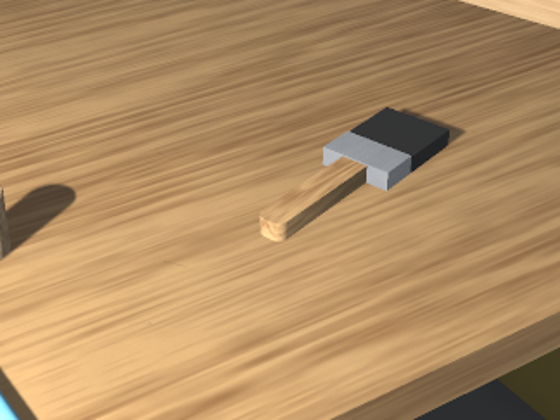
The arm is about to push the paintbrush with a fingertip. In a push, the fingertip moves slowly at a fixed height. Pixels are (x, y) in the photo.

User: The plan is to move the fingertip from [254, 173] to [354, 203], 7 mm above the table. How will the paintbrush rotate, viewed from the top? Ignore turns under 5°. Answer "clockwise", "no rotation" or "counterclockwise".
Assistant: counterclockwise
